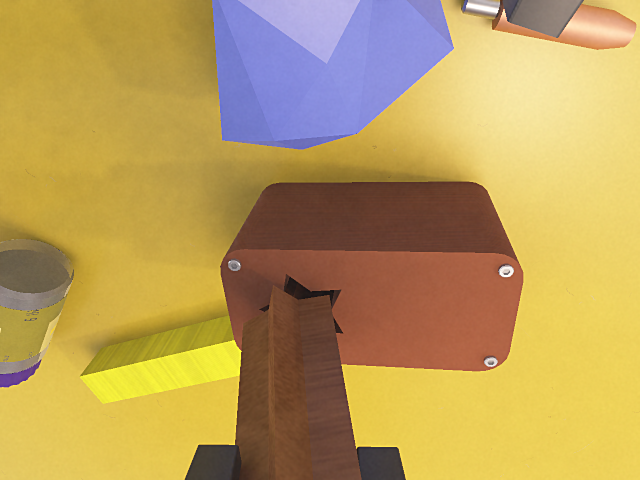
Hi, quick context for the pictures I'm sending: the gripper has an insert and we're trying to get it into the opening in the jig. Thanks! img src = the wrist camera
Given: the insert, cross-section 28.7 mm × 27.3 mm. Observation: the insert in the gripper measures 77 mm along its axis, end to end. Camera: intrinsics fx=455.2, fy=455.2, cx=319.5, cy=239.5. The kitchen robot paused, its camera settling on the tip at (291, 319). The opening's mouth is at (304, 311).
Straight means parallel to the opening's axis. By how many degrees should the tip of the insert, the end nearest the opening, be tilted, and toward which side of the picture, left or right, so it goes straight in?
13° to the right

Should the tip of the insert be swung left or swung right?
It should be swung right.

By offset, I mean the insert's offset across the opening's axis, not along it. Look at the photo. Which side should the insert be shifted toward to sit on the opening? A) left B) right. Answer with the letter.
B

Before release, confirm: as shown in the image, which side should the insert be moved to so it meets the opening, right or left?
Right

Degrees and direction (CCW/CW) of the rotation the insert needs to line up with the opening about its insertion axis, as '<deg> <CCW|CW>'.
3 CCW

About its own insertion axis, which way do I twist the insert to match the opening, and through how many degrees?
Counterclockwise, through 3 degrees.

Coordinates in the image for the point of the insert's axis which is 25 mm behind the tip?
(295, 382)

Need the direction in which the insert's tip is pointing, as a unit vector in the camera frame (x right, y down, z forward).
[-0.09, -0.54, 0.84]

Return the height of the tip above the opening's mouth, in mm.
4.9

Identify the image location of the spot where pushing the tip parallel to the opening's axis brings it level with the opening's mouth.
(294, 309)

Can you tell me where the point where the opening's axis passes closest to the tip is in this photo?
(302, 320)
